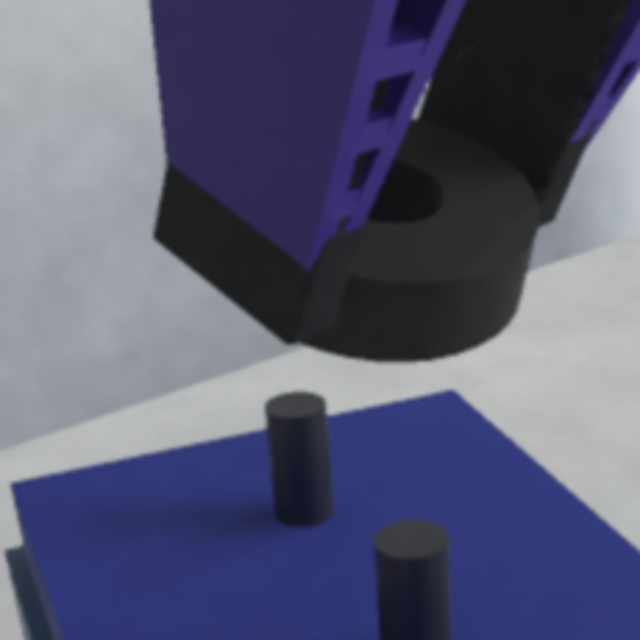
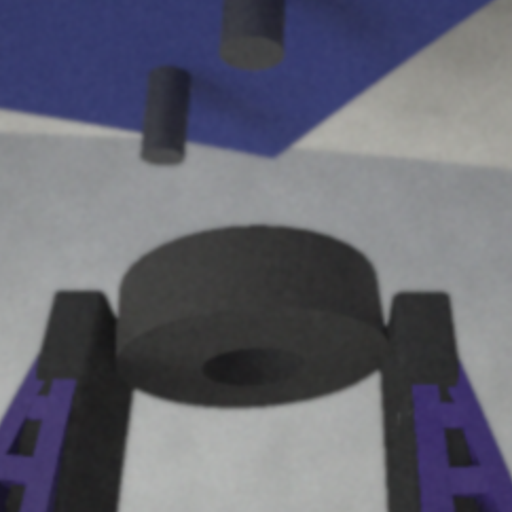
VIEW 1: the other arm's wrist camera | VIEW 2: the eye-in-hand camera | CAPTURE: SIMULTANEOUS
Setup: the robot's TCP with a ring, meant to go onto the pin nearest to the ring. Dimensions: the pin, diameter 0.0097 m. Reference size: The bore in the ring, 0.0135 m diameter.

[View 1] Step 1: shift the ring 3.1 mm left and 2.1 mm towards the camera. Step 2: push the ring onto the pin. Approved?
Not yet. That move goes the wrong way. Tilt the ring's rear end 9° left and 15° away from the camera, pivoting on its leading end. Shift the ring 3.1 mm right and 2.1 mm towards the camera. Then push it straight on.
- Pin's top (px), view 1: (411, 538)
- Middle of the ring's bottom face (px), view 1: (372, 269)
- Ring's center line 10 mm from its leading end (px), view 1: (383, 193)
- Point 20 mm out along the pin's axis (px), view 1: (405, 395)
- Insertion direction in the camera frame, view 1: [0.01, 0.87, 0.49]
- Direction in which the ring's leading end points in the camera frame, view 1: [-0.17, 0.71, 0.69]
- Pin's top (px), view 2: (251, 54)
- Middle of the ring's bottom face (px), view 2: (248, 295)
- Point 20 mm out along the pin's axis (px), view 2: (246, 179)
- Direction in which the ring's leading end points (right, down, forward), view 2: [-0.10, -0.85, 0.52]
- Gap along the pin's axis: 35.2 mm
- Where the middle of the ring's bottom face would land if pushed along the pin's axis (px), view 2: (255, 67)
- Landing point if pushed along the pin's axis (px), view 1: (386, 531)
